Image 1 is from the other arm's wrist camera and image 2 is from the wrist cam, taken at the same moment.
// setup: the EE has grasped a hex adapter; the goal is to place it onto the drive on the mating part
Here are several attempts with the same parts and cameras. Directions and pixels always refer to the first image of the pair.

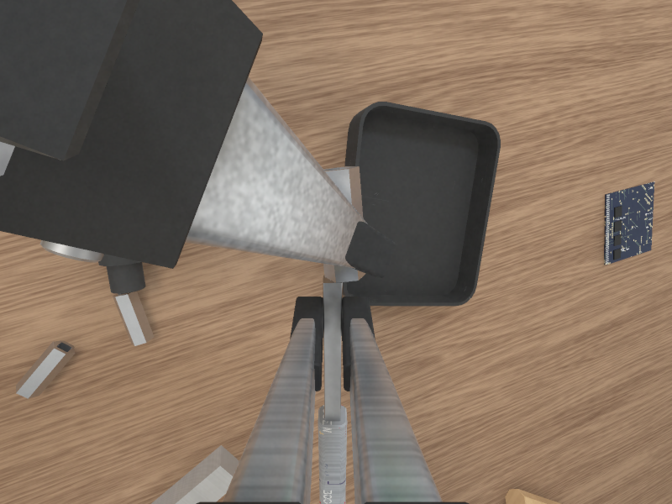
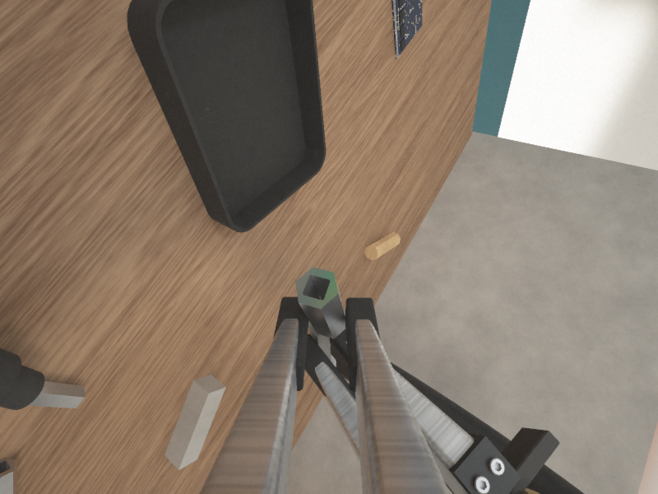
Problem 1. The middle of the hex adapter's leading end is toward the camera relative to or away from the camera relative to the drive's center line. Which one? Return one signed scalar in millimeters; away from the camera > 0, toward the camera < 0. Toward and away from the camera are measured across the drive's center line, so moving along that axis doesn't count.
-2.4
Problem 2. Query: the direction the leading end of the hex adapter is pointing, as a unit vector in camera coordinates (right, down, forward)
[0.10, 0.94, 0.32]

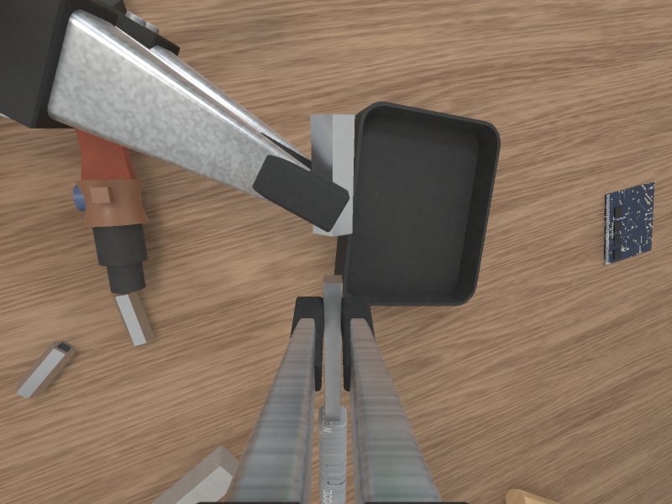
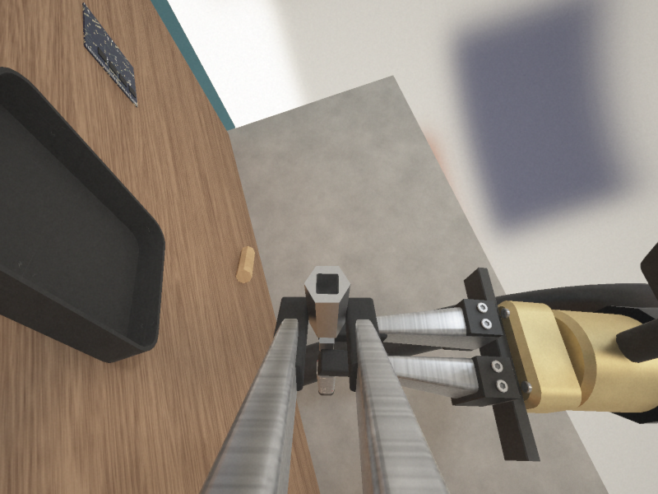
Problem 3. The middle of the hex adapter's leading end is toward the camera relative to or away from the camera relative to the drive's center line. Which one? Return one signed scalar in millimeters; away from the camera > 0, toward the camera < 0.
0.0
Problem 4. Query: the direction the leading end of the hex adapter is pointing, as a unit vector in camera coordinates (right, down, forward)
[0.00, 0.93, 0.36]

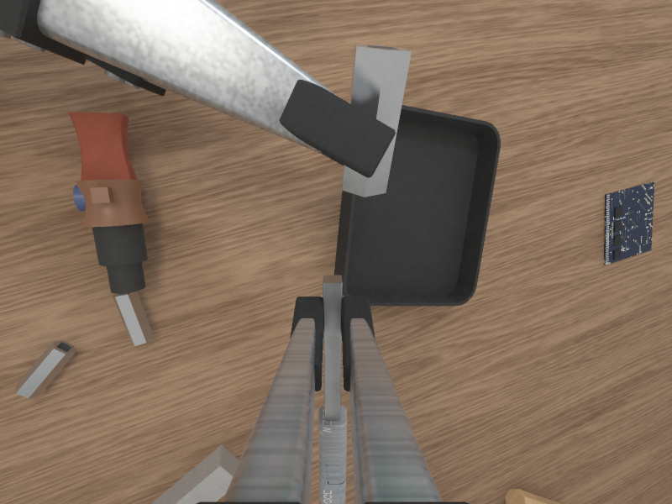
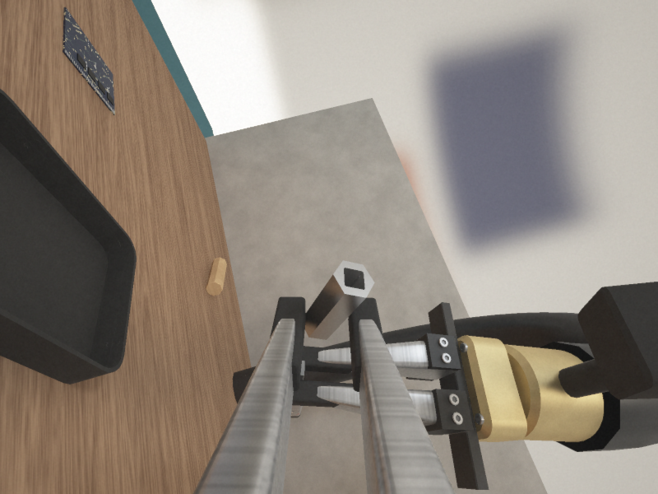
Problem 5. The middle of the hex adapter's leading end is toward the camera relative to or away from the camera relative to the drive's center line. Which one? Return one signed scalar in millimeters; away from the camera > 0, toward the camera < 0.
-5.9
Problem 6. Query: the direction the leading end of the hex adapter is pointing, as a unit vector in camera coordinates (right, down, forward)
[-0.08, 0.81, 0.59]

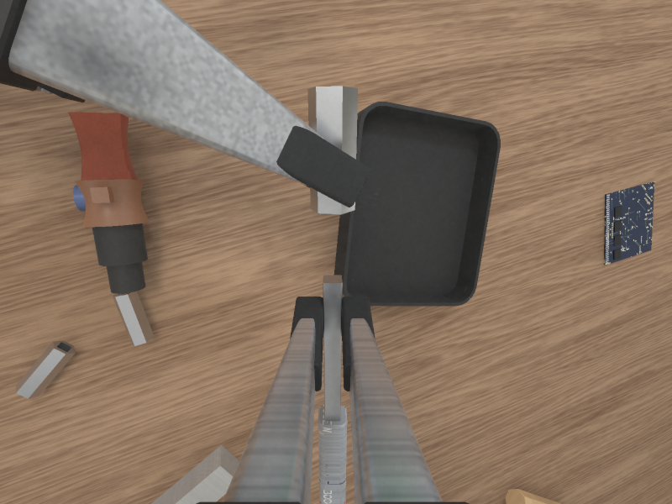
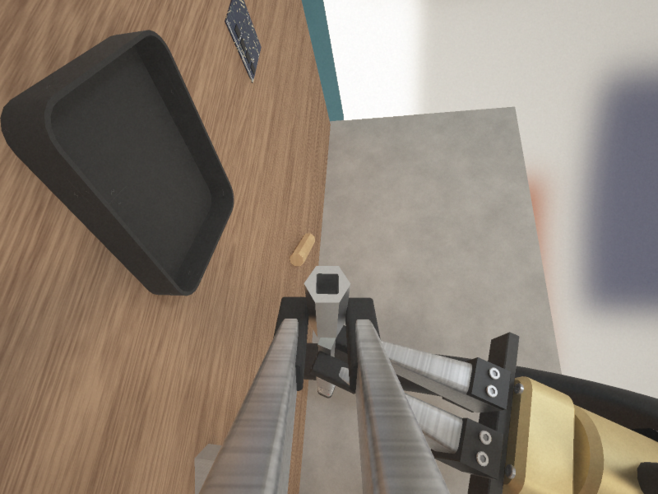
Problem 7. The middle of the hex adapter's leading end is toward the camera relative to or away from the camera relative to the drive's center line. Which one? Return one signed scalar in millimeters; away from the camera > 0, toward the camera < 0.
0.1
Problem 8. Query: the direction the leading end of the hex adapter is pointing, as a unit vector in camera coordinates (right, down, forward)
[0.00, 0.93, 0.36]

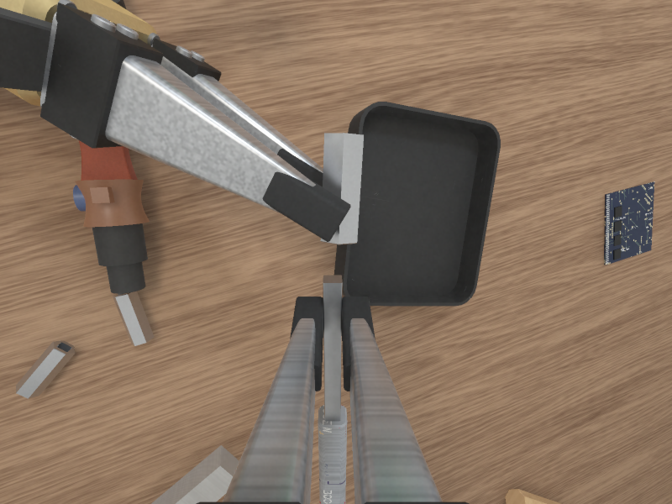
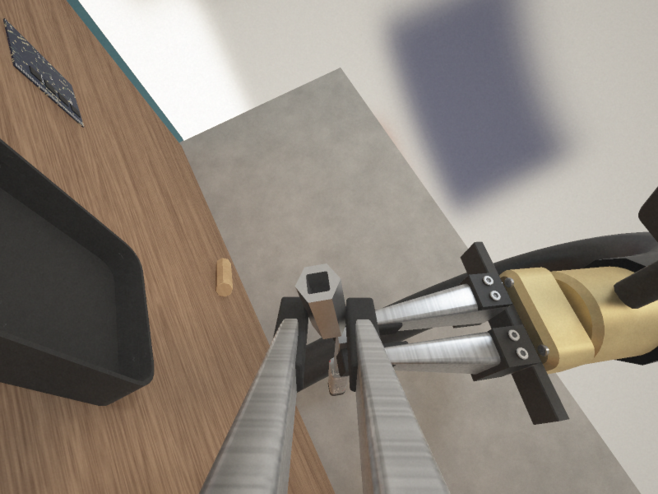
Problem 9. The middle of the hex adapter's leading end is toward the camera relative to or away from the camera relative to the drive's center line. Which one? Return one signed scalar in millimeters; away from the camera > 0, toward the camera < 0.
6.2
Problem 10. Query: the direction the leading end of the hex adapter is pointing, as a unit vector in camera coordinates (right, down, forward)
[-0.04, 0.97, 0.25]
